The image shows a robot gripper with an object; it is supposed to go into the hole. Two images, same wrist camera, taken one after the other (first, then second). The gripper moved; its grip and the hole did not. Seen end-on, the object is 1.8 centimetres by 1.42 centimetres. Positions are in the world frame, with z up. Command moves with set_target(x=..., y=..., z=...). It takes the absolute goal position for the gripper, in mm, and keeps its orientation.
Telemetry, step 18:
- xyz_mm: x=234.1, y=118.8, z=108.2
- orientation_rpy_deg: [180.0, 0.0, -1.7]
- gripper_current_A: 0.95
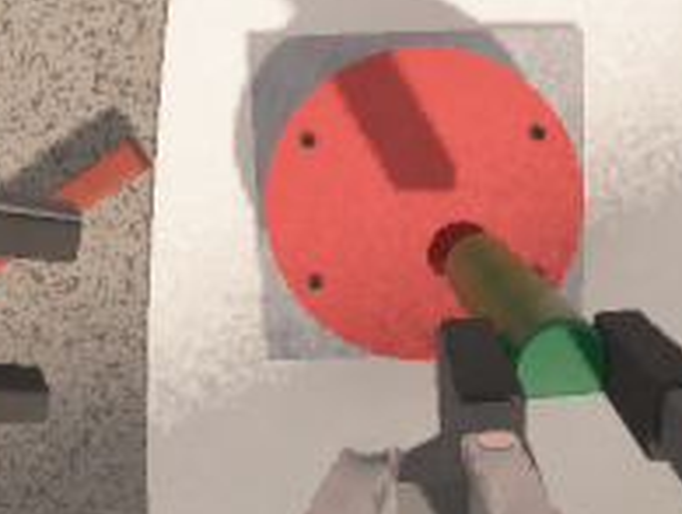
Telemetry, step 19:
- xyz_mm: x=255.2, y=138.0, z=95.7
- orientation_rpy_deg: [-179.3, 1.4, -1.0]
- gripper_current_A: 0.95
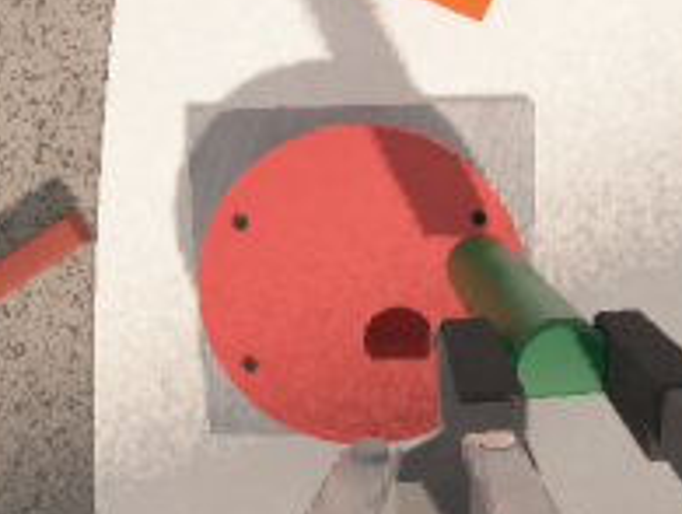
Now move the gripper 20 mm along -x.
set_target(x=235.2, y=138.0, z=95.7)
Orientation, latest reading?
[-179.3, 1.4, -1.0]
